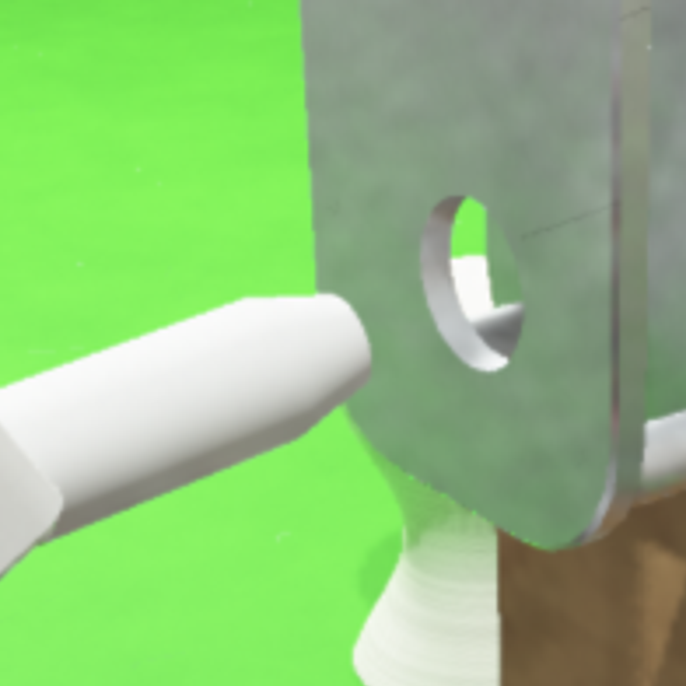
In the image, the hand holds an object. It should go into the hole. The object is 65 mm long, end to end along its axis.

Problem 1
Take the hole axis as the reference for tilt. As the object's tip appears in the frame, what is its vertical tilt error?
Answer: Tip tilted up
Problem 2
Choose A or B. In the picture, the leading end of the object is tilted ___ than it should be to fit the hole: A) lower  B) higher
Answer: B
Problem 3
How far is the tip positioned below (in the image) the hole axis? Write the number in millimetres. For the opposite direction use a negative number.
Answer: 2
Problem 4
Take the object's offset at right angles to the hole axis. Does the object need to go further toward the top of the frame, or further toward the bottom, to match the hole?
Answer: Further toward the top
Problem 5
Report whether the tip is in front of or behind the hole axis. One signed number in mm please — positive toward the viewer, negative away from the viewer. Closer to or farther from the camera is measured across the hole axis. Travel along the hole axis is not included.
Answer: 4
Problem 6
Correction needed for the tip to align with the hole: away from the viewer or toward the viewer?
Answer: Away
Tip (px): [344, 341]
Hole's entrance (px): [470, 283]
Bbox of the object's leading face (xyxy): [317, 296, 371, 386]
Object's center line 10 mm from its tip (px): [199, 398]
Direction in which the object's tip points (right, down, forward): [0.78, -0.36, 0.50]
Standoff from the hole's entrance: 12 mm
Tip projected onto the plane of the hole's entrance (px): [511, 298]
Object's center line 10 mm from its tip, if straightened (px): [196, 380]
